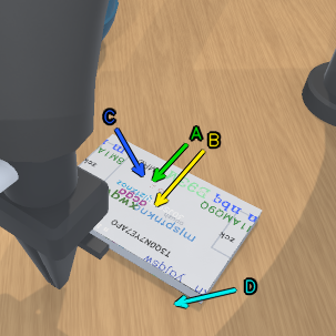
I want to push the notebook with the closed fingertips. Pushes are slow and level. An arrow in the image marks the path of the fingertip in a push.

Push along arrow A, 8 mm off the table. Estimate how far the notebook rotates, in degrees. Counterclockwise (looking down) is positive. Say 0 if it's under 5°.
6
